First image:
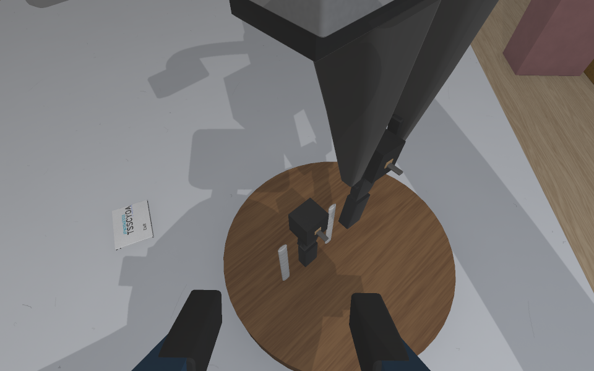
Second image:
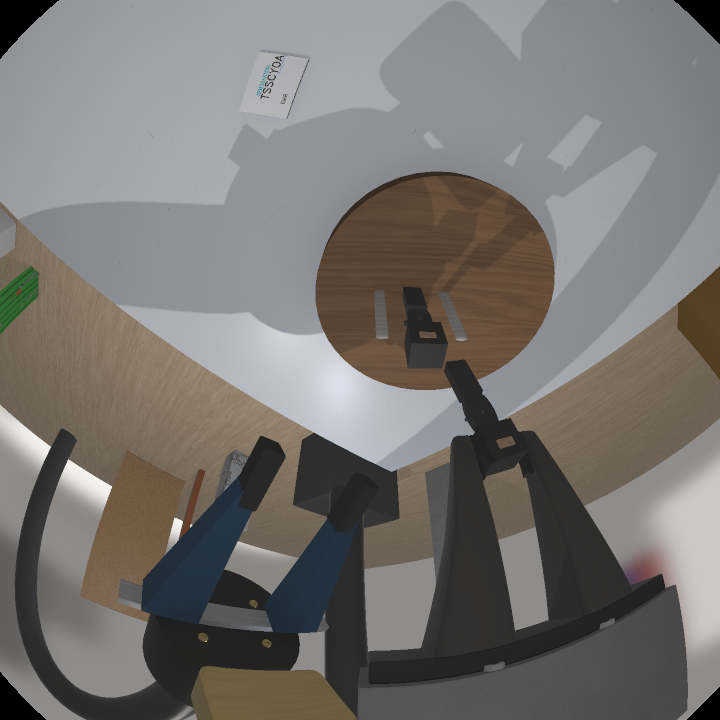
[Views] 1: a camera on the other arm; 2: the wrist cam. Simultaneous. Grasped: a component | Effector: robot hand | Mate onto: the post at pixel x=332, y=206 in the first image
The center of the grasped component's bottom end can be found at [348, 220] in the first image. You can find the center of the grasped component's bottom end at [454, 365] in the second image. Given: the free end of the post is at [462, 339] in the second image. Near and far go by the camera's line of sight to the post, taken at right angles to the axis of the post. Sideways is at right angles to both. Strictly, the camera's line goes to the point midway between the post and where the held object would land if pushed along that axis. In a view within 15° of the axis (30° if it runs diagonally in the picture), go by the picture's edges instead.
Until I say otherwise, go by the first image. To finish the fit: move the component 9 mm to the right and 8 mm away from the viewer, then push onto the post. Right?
Not yet. That move goes the wrong way. Swing the component's back end 6 degrees to the left and 8 degrees toward the viewer, pivoting on its leading end. Shift the component 9 mm to the left and 8 mm away from the viewer. Then slide it straight on.
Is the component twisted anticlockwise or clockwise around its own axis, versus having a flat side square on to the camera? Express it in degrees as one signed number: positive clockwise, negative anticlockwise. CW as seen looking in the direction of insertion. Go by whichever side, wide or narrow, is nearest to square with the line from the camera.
24
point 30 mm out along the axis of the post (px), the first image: [337, 168]
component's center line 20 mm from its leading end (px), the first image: [359, 192]
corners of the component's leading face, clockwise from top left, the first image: [337, 221], [350, 212], [359, 220], [347, 229]
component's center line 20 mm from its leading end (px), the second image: [473, 399]
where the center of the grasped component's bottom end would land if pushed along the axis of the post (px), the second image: [452, 360]
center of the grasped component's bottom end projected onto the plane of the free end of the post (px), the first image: [348, 223]
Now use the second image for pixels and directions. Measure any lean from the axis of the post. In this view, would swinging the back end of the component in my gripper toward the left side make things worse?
No
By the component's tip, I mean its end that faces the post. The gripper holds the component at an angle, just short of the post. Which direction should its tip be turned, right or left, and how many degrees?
Right, 9 degrees
